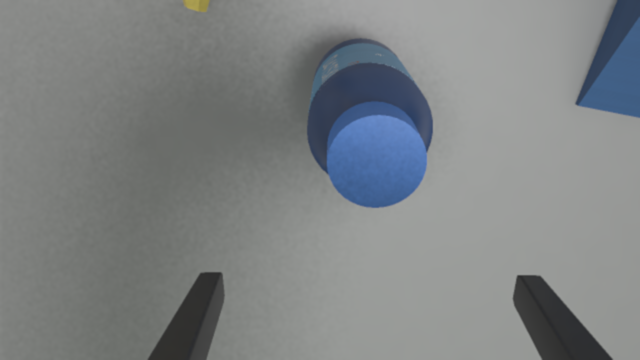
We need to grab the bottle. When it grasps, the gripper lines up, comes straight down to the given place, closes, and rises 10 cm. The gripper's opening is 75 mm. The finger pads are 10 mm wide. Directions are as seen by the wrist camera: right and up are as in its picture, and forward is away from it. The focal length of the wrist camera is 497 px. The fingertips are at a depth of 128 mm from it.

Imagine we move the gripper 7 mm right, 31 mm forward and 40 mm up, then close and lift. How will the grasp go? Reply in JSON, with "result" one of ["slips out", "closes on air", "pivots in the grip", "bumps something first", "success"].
{"result": "success"}

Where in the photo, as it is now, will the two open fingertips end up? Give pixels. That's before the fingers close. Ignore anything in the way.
(264, 141) and (498, 142)

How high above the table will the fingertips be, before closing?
73 mm
